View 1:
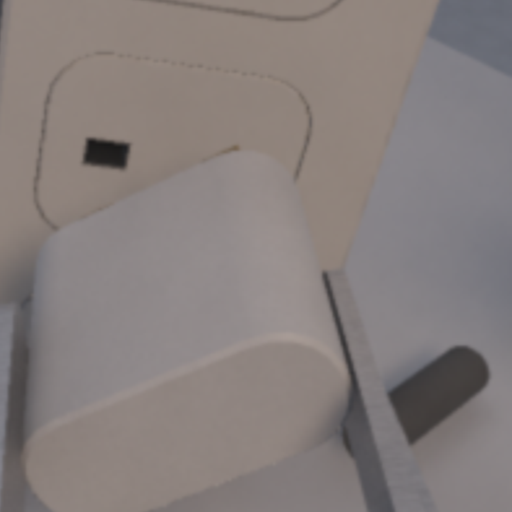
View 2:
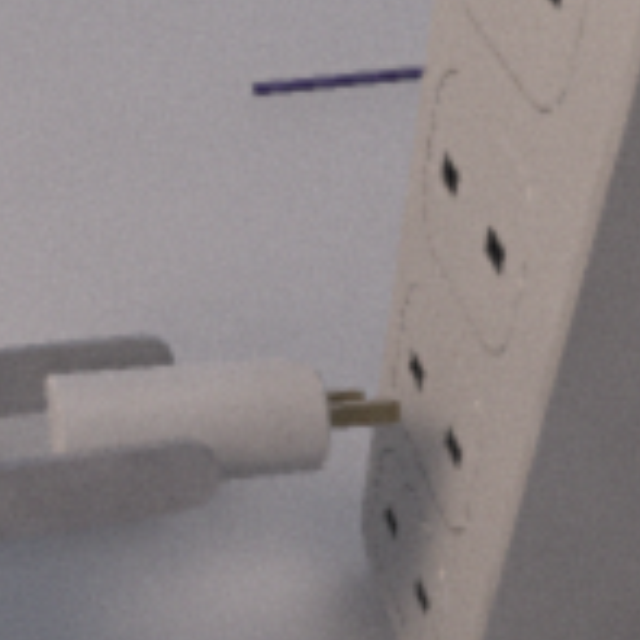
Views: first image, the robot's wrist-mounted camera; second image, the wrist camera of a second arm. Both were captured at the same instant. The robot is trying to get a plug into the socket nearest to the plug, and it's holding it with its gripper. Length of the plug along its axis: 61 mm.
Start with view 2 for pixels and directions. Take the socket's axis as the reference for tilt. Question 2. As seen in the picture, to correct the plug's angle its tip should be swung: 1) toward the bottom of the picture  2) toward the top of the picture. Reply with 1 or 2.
2
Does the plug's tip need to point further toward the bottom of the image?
No
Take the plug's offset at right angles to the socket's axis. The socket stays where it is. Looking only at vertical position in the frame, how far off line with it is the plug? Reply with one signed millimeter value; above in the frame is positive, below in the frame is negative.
+2.2 mm
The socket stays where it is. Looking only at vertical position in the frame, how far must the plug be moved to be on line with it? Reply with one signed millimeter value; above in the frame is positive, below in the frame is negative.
-2.2 mm
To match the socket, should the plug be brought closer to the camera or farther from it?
Closer
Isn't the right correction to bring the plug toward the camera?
Yes
